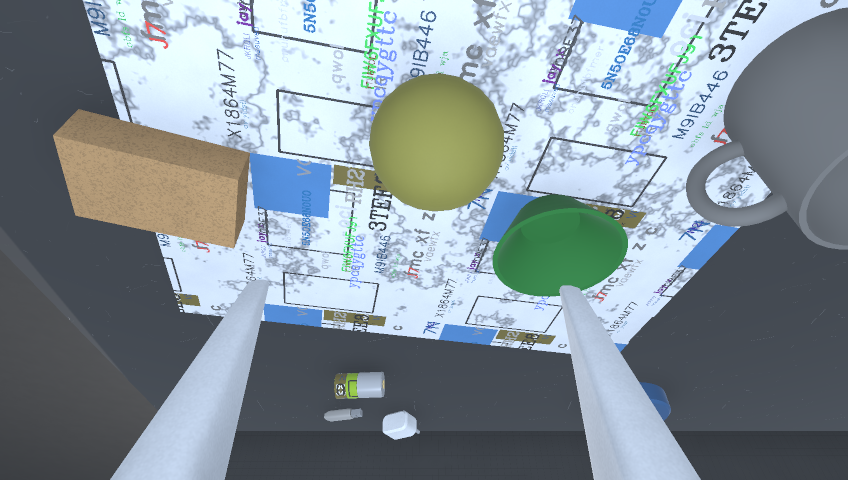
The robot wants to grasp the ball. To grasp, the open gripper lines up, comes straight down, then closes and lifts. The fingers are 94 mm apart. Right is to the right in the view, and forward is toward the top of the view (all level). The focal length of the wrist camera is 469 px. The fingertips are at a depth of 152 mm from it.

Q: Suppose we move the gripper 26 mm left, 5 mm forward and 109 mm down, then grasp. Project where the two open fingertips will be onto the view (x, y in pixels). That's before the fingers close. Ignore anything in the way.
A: [263, 95] and [461, 100]

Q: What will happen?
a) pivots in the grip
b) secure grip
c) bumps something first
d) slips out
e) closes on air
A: c
